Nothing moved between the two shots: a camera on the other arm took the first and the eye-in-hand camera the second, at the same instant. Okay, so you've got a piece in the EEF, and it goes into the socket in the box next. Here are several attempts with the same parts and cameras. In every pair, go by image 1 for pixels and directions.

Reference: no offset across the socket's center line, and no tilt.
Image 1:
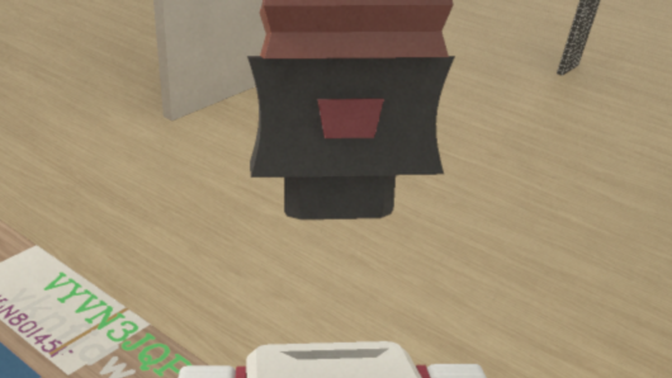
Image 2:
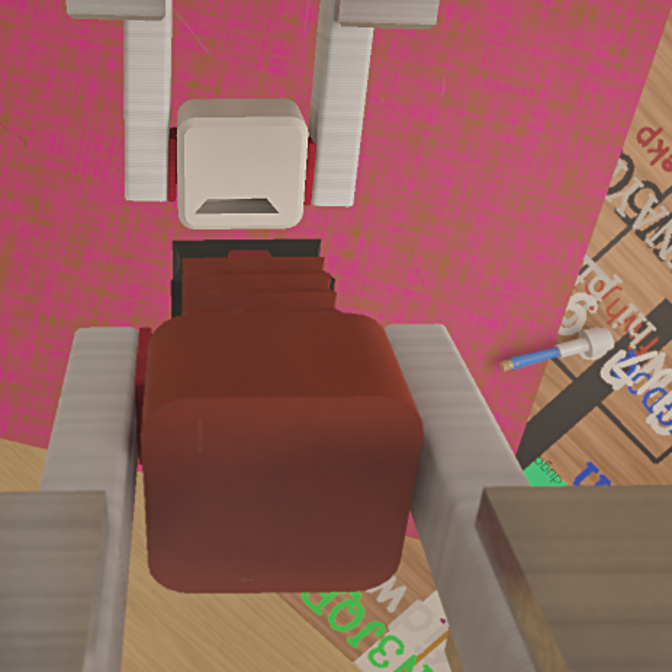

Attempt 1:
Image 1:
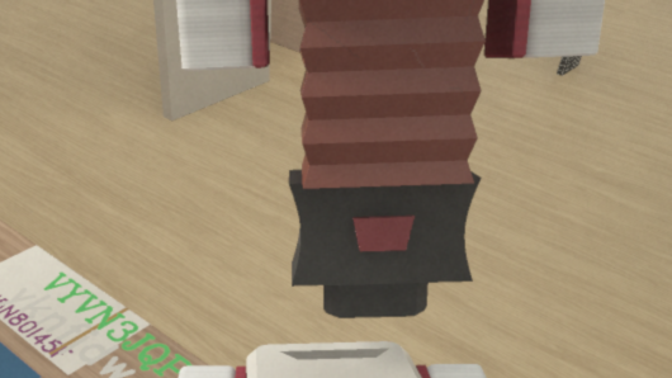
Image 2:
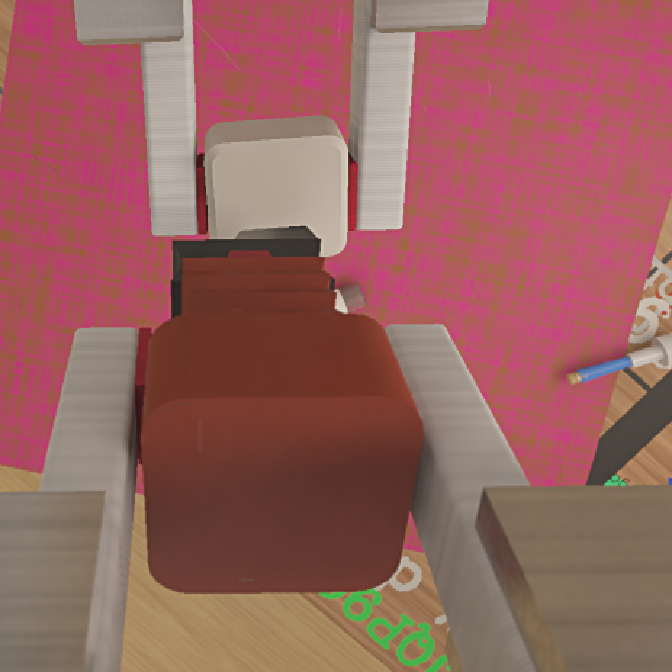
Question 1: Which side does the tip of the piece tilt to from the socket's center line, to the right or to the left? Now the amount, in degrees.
right, 2 deg

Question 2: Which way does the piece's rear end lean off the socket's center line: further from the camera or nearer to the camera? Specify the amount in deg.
further, 1 deg

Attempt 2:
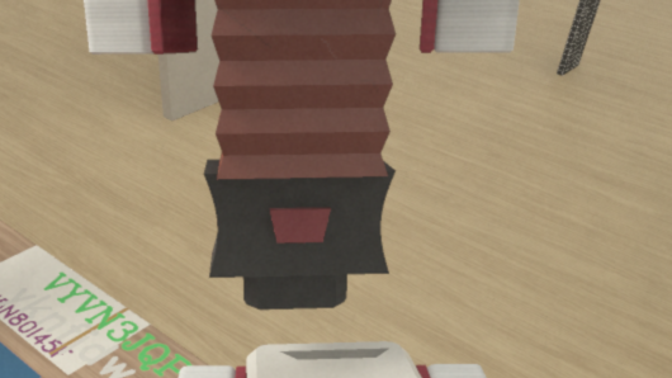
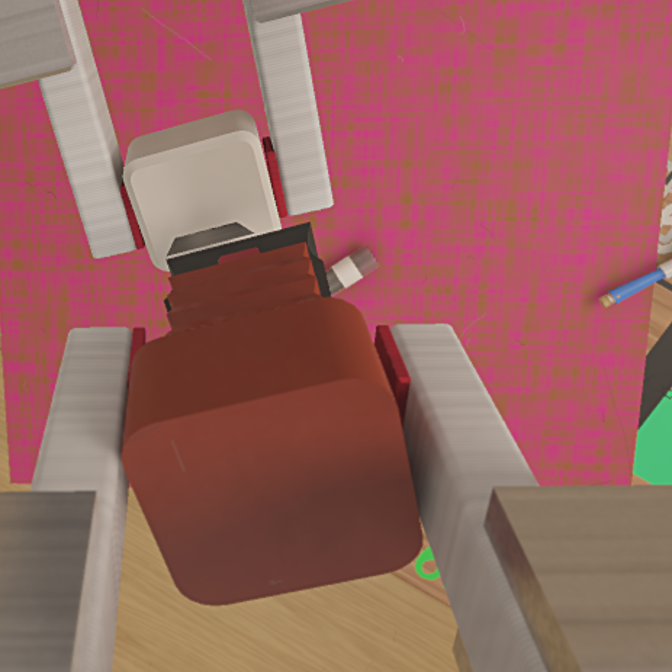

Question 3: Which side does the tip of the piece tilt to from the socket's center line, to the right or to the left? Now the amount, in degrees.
0 deg

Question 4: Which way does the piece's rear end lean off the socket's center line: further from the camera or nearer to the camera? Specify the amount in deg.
0 deg
